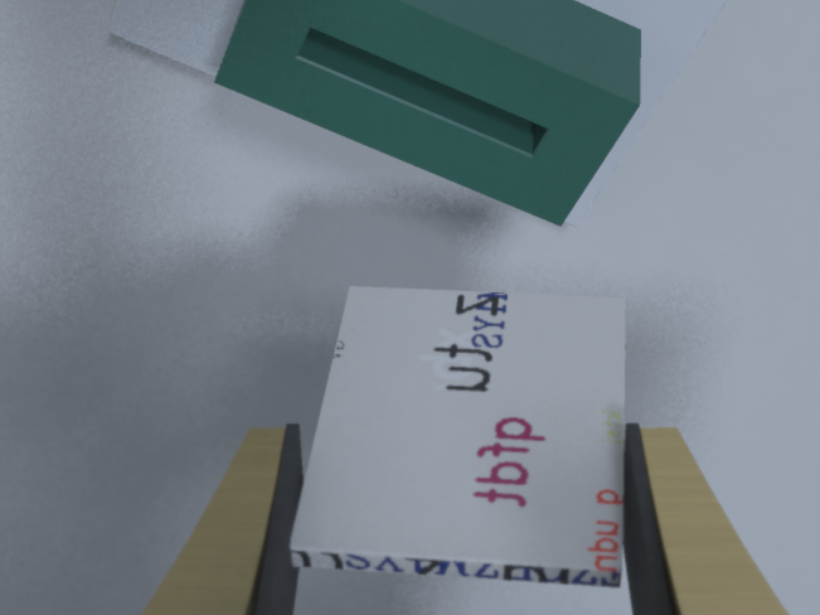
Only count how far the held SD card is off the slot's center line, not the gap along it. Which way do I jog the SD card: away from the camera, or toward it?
toward
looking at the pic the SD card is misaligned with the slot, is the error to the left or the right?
to the right
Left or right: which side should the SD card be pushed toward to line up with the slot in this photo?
left
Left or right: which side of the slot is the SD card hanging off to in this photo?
right
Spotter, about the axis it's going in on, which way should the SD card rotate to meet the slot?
Clockwise
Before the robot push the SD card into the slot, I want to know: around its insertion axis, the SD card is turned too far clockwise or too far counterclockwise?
Too far counterclockwise
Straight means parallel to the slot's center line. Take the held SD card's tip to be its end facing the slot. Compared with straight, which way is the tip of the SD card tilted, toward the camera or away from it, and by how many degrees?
Away from the camera, 3°
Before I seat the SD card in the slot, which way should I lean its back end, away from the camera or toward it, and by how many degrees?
Away from the camera, by 3 degrees.
